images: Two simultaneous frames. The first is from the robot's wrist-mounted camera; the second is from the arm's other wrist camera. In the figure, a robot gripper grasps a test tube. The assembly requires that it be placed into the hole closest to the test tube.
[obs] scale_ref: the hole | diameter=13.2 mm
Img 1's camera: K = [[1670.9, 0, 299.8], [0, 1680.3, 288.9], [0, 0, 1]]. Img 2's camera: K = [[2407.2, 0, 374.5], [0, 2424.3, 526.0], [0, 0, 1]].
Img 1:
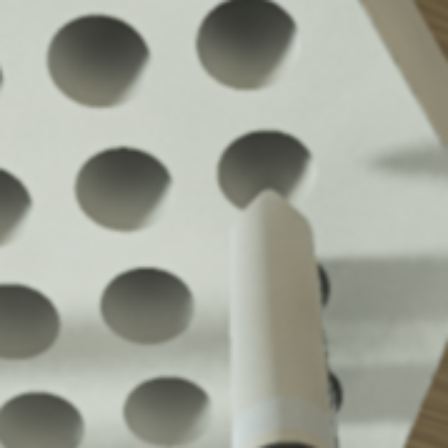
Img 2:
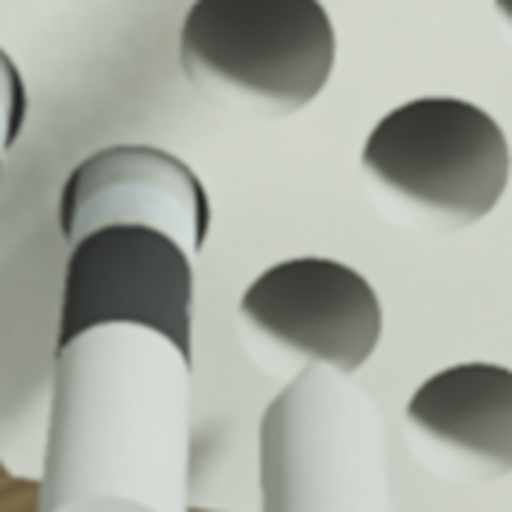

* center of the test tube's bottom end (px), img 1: [269, 198]
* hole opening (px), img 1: [266, 173]
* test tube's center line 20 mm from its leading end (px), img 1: [274, 288]
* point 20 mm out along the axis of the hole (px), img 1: [271, 258]
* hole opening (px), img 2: [309, 321]
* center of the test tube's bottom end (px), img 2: [318, 373]
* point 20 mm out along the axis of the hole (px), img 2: [315, 442]
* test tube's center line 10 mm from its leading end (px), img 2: [321, 435]
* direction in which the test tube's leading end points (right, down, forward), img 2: [-0.05, -0.57, 0.82]
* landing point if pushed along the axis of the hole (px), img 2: [316, 328]
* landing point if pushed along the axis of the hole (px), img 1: [267, 167]
